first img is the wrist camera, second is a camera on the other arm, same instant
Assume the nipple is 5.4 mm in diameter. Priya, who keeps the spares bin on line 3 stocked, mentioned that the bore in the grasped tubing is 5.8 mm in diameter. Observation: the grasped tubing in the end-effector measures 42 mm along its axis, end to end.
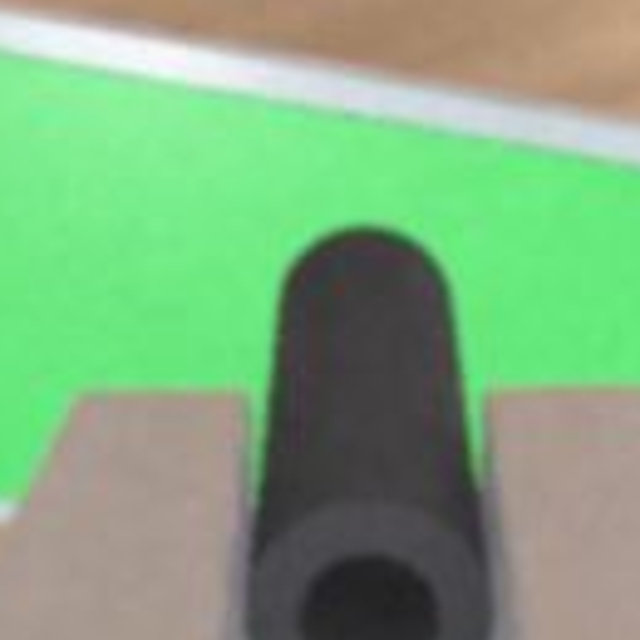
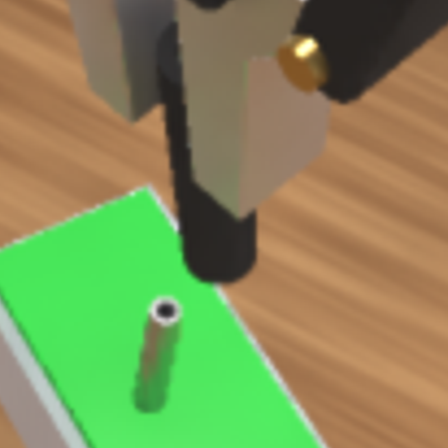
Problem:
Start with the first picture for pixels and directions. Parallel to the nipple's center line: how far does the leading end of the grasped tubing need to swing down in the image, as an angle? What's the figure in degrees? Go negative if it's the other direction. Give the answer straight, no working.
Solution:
9
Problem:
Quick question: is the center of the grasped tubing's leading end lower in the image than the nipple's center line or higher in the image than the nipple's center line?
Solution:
higher
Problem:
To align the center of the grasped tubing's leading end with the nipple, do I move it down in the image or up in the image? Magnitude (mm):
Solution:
10.3 mm down
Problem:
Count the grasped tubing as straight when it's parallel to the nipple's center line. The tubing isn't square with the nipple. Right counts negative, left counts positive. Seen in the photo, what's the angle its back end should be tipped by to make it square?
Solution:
-5°
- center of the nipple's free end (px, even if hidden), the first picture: (379, 473)
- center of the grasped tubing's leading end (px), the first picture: (365, 308)
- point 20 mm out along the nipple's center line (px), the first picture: (420, 559)
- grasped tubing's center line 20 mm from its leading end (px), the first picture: (366, 429)
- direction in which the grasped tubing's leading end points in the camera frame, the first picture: [0.00, -0.25, 0.97]
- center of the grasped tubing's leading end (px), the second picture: (219, 254)
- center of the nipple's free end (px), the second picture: (166, 310)
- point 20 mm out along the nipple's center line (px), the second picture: (182, 226)
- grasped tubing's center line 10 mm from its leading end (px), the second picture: (216, 213)
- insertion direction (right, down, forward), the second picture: [-0.06, 0.42, 0.90]
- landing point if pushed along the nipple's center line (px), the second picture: (217, 265)
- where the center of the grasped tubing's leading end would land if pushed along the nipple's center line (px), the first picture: (360, 301)
